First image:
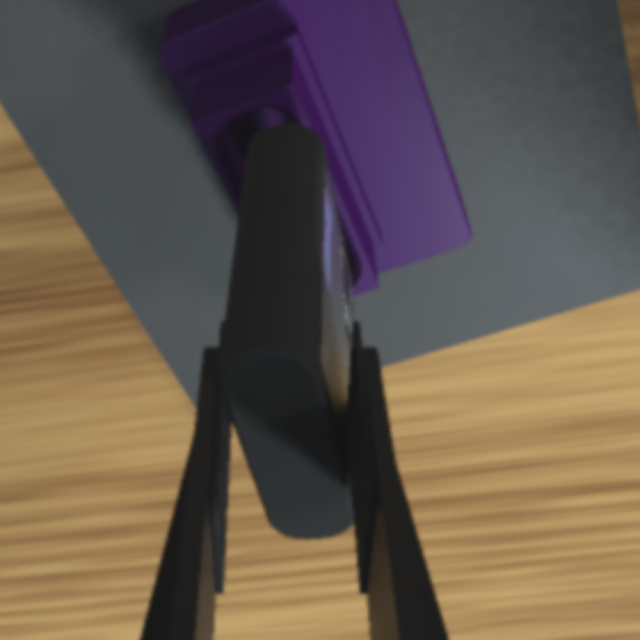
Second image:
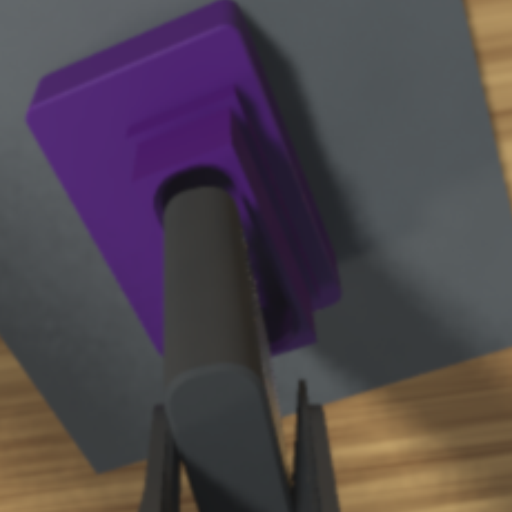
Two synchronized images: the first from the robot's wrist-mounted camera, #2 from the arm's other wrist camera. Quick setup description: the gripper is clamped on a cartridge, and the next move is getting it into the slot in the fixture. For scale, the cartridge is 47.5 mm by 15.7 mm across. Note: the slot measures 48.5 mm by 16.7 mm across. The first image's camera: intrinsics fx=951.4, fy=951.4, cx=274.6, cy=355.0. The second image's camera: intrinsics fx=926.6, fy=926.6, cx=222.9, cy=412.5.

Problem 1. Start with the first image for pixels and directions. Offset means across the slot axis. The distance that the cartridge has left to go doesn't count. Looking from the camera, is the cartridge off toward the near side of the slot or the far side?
Near side

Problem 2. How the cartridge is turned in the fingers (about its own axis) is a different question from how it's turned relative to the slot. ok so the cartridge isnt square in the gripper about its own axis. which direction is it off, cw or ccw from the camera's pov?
ccw

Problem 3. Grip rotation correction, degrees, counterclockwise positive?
-12°

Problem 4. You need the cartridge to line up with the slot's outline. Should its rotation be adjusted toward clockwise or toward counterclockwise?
It should be adjusted toward counterclockwise.

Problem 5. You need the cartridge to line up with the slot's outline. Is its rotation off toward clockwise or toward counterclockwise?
It's off toward clockwise.

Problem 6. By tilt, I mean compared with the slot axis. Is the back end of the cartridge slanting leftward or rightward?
It slants leftward.

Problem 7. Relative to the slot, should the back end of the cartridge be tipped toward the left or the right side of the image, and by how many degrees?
Toward the right side, 3 degrees

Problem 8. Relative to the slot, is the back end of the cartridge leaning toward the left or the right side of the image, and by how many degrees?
Toward the left side, 3 degrees

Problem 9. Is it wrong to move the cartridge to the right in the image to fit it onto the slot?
Yes

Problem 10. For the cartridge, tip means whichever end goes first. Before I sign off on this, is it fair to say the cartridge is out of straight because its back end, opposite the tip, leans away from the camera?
Yes

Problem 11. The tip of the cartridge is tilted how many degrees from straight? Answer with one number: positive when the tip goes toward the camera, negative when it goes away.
+3°
